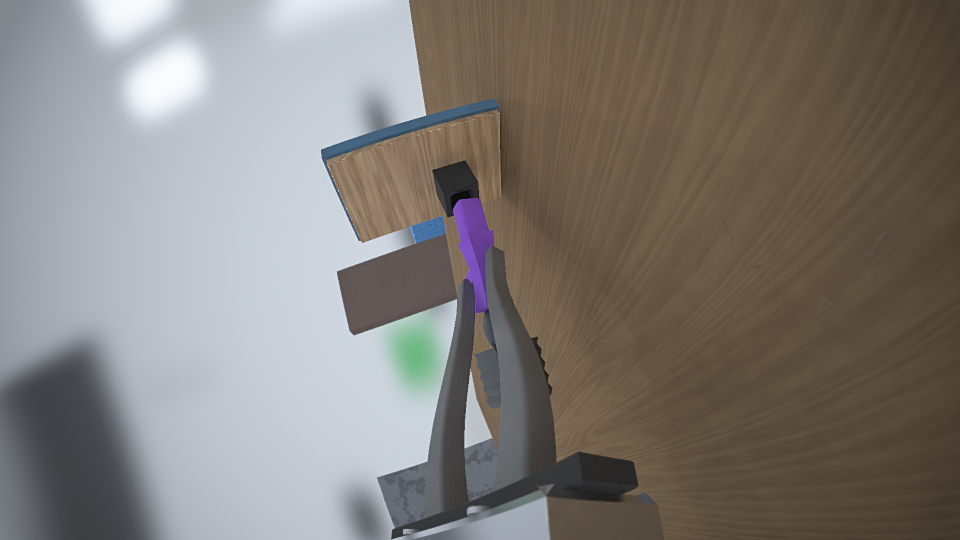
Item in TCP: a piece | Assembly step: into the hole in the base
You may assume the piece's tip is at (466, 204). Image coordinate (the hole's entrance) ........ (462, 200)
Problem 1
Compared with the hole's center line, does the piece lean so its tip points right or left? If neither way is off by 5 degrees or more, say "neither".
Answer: right
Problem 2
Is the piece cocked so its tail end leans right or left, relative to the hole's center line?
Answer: left
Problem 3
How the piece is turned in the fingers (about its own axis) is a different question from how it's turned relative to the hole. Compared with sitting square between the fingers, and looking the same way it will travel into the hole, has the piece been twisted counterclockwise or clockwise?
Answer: counterclockwise
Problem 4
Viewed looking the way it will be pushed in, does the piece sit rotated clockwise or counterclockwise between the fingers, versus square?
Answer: counterclockwise
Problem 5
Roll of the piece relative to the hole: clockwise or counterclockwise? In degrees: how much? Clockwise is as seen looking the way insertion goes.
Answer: clockwise, 17 degrees
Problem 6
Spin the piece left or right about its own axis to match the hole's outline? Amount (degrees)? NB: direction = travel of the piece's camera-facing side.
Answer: left, 17 degrees
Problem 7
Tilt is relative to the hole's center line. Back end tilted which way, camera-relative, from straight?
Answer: Away from the camera.
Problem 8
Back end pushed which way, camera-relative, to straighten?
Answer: Toward the camera.
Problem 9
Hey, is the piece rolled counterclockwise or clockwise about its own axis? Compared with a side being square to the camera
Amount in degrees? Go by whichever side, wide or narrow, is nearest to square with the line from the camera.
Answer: clockwise, 25 degrees
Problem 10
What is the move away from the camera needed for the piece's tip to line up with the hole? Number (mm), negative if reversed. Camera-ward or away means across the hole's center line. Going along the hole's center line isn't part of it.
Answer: +3.7
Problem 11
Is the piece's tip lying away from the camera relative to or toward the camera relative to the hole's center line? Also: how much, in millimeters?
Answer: toward, 3.7 mm
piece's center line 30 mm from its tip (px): (484, 270)
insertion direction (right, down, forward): [-0.36, -0.76, 0.54]
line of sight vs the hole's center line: 47 degrees
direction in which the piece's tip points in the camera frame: [-0.25, -0.94, 0.24]
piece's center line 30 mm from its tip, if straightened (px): (493, 256)
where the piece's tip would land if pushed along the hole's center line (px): (461, 194)
